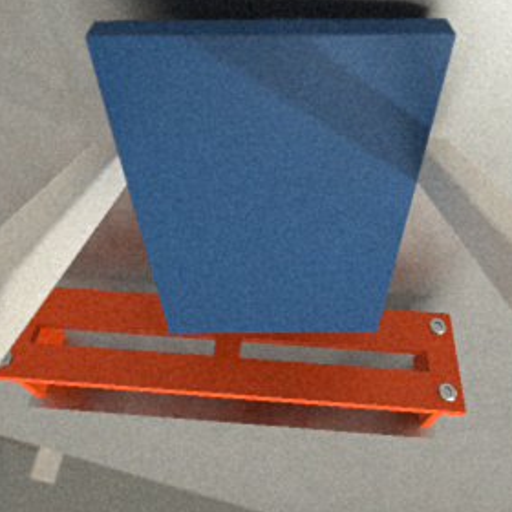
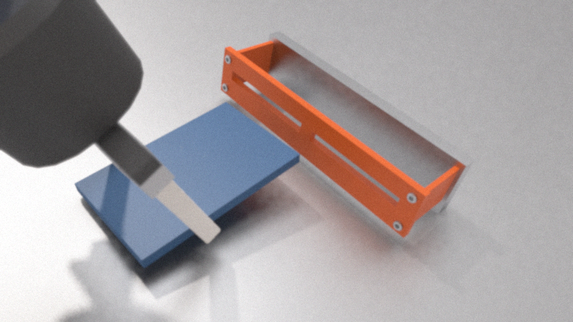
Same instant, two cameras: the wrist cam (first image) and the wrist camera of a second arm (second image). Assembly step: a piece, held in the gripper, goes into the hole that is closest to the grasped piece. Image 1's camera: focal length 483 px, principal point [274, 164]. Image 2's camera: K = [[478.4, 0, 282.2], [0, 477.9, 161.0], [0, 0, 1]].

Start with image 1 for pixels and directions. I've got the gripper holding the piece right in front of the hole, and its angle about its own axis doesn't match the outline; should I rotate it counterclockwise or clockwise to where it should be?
Rotate it 5° clockwise.
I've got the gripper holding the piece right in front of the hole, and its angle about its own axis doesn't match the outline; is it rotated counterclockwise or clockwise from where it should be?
It's rotated 5° counterclockwise from where it should be.
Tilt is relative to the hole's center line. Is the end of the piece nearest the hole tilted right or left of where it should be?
right
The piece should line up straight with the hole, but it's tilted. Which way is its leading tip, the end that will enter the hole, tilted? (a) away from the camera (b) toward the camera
b
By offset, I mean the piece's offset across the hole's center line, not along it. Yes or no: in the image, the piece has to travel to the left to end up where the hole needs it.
No
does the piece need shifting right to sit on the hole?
yes
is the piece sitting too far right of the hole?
no
